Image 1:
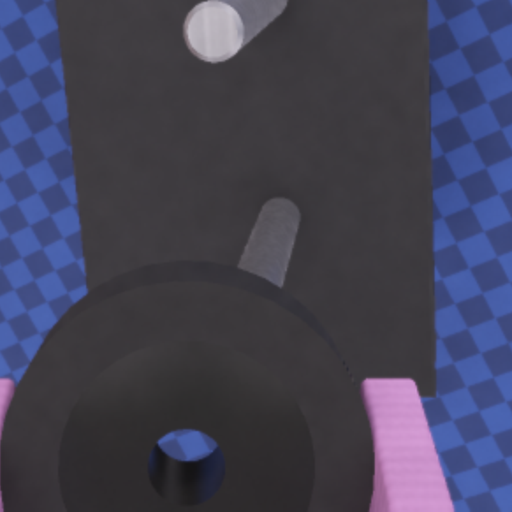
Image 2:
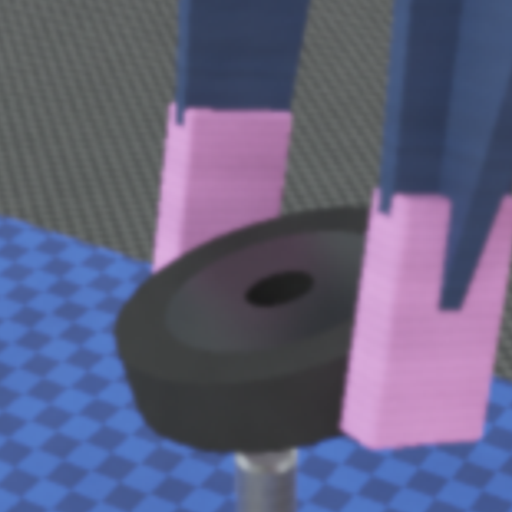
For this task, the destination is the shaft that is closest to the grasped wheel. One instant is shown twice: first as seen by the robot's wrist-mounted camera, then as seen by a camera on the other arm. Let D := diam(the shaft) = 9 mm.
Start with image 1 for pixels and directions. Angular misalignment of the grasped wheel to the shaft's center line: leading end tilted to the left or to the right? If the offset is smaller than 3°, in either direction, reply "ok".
left

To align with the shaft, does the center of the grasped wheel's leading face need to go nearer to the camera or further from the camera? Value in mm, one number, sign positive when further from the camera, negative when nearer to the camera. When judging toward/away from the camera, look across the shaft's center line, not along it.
-4.1

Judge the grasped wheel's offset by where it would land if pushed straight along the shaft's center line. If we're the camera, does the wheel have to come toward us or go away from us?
toward us

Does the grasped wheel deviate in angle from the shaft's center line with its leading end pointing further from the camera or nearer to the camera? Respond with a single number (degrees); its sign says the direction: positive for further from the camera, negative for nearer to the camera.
+13

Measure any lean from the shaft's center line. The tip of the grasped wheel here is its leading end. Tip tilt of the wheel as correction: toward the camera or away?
As correction, the tip should be tilted 13° toward the camera.
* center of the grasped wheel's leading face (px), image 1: (188,426)
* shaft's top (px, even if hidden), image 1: (235,346)
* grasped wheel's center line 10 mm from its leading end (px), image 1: (186,462)
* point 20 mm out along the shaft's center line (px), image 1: (209,423)
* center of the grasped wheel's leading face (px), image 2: (299,359)
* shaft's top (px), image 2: (266,450)
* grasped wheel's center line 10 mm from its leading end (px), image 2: (281,296)
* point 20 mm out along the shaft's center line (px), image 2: (266,334)
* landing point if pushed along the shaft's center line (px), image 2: (298,457)
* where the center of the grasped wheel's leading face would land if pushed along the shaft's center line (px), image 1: (212,362)

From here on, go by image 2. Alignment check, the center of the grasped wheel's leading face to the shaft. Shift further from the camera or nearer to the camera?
further
